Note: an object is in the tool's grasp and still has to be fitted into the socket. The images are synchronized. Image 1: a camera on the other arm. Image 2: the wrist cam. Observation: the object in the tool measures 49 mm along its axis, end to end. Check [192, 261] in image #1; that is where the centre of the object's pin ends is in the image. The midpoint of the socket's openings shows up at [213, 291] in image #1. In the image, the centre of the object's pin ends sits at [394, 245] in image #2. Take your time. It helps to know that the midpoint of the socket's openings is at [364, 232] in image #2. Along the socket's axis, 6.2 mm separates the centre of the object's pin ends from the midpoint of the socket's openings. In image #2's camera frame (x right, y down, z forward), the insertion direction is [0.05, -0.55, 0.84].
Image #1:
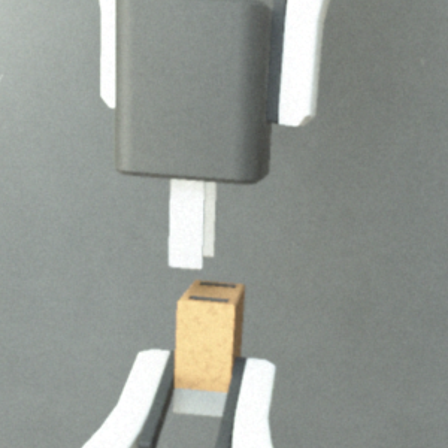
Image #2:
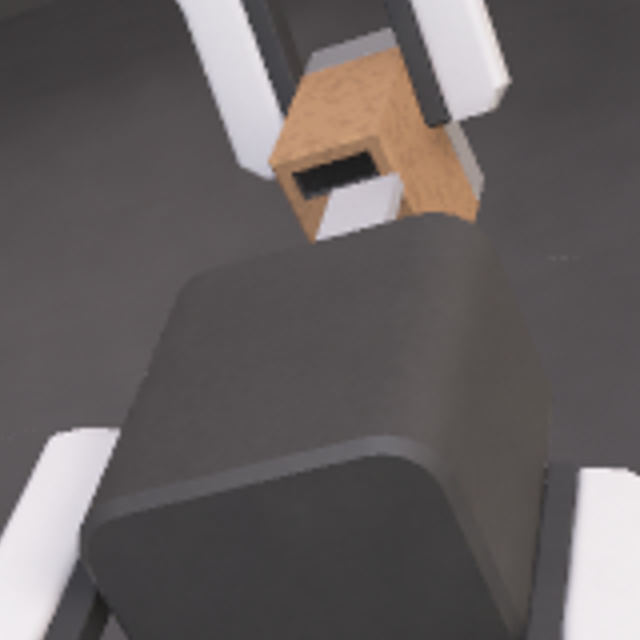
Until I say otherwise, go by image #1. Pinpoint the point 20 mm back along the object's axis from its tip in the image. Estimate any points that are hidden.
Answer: [195, 161]
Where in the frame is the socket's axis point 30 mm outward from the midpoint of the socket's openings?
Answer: [221, 143]
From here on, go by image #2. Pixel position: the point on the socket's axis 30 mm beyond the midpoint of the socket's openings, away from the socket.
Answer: [306, 420]
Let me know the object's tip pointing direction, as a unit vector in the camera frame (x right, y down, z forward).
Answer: [0.04, -0.54, 0.84]
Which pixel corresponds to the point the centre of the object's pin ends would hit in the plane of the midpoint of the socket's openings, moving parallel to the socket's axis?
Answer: [403, 211]
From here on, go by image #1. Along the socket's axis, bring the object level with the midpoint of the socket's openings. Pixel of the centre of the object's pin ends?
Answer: [191, 290]
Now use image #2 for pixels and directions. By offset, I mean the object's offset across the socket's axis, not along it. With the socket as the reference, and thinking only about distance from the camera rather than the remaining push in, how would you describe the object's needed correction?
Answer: Further from the camera
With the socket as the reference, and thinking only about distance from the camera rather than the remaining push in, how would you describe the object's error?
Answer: Closer to the camera than the target
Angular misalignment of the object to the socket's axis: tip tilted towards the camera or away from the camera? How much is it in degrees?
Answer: 1 degree away
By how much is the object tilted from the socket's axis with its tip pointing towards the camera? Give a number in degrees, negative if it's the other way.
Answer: -1
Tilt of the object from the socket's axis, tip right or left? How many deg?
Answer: 1 degree left
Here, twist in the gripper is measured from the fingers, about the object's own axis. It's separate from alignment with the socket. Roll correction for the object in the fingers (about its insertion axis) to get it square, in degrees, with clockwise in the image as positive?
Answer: 21°
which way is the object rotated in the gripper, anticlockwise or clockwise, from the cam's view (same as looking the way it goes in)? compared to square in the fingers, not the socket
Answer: anticlockwise
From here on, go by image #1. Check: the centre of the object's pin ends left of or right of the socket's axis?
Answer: Left
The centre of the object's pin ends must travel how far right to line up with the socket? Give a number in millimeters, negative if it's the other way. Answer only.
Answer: 4.5
